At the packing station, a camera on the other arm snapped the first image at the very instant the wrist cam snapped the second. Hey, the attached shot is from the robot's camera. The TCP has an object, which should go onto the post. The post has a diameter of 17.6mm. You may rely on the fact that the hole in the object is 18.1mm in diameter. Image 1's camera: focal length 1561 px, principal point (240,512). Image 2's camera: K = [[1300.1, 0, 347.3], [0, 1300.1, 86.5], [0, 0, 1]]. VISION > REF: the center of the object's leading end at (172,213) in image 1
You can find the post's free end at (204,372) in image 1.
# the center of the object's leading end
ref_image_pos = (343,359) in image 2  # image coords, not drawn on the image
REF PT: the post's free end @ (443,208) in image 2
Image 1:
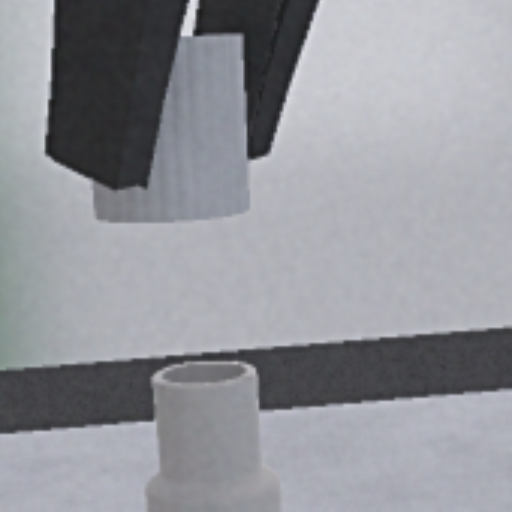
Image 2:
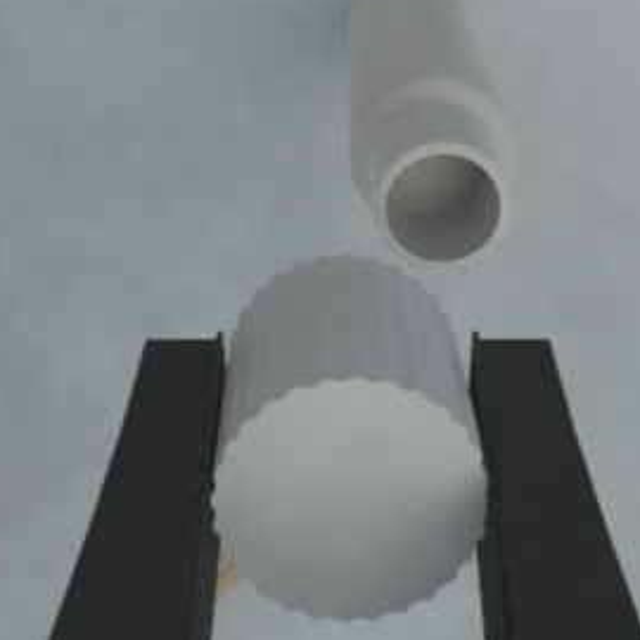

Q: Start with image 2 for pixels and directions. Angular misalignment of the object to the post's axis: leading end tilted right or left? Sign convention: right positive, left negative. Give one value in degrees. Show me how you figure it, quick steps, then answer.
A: Leading end at (343,359)
20 mm back along its center line: (348,465)
If it were straight, that would be at (342,465)
The difference has a component of 6.5 px right
At about 11.13 px/mm, that's 6.5 / 11.13 = 0.6 mm
Its back end leans asin(0.6 / 20) = 2° that way, so its leading end points left
So: -2
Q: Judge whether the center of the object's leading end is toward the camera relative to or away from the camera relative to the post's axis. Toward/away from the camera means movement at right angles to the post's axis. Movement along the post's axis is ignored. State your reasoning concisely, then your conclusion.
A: Image 2: leading end at (343,359), post at (443,208)
Image 1: leading end at (172,213), post at (204,372)
Let g be the gap along the axis, d the offset away from image 2's camera, and s the offset to the right in image 2
s ≈ -12.8 mm
In image 2 it looks 13.5 mm out along the axis: 0.37 g + 0.92 d + 0.1 s = 13.5
In image 1 it looks 24.8 mm out along the axis: 0.97 g - 0.13 d + 0.2 s = 24.8
Solving: g = 28.8 mm, d = 4.5 mm
So: Away
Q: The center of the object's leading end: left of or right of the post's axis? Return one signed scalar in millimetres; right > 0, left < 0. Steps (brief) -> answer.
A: Leading end at (343,359), post at (443,208)
Gap along the axis ≈ 28.7 mm
Pushed straight on, it lands at (343,251)
Its miss has a component of 102.5 px left
Scale that way ≈ 7.99 px/mm
Offset = 102.5 / 7.99 = 12.8 mm
So: -12.8
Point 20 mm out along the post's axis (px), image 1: (195,254)
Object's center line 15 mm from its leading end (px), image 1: (166,112)
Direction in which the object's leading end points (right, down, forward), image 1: [0.05, 0.95, 0.30]
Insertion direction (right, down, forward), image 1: [0.07, 0.94, 0.32]
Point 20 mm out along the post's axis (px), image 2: (455,274)
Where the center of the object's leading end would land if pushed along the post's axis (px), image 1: (186,393)
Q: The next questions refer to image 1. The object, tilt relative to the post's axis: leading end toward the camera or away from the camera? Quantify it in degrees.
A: Toward, 1°
